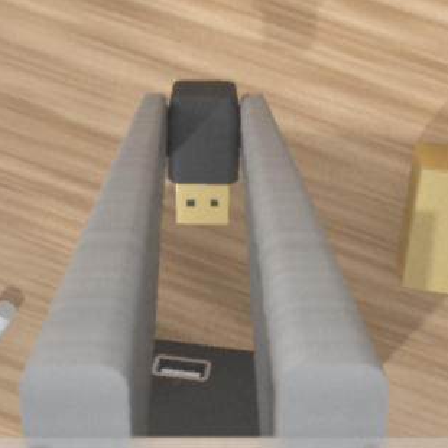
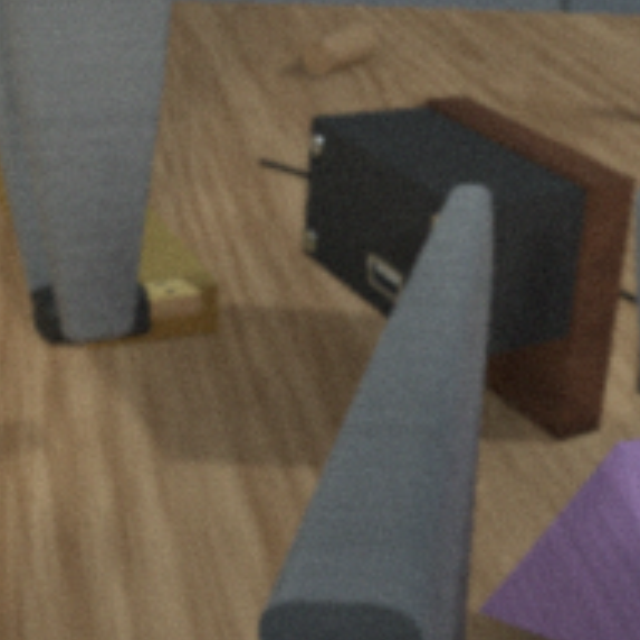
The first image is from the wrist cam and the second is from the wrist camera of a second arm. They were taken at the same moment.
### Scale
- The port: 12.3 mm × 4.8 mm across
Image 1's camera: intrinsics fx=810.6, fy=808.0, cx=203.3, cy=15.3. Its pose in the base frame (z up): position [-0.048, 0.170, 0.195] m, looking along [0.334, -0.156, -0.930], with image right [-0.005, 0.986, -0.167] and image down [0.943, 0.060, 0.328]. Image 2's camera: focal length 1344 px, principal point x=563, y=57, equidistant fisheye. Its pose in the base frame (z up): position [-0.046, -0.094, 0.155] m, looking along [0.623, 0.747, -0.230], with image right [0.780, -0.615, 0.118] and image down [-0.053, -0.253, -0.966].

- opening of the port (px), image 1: x=181, y=367
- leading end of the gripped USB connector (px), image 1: x=202, y=219
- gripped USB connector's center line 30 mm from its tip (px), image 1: x=204, y=101
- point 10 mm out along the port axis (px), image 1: x=181, y=335
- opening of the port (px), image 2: x=384, y=278
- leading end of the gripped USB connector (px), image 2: x=191, y=295
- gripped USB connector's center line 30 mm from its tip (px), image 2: x=55, y=315
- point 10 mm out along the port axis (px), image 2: x=345, y=285
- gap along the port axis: 45 mm
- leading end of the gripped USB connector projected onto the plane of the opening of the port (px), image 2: x=373, y=267
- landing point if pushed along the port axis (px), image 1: x=201, y=372

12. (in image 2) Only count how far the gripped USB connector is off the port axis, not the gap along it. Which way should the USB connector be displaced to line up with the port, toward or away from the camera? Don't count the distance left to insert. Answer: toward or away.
toward

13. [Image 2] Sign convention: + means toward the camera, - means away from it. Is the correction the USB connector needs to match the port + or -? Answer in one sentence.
The correction is +.

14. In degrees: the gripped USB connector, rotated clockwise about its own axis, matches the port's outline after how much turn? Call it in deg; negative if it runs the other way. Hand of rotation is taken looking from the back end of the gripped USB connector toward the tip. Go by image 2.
9.6

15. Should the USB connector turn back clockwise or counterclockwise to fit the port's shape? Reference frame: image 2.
clockwise

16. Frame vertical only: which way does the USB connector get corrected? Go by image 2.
Toward the bottom

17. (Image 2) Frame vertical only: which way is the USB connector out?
Toward the top

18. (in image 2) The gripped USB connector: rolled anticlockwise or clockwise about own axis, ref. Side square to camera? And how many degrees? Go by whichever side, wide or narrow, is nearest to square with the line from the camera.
Can't tell exactly from this view: somewhere between 37.0° clockwise and 10.0° clockwise. A closer look or another angle would help.
